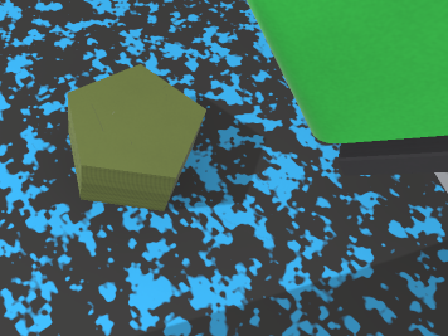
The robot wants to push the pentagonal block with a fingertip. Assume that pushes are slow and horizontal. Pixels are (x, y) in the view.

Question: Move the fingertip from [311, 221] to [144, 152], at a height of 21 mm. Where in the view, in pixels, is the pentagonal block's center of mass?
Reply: [130, 139]

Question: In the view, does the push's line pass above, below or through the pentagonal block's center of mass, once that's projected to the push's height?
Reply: Below it

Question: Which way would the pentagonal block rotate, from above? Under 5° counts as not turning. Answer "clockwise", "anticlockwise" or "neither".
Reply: clockwise
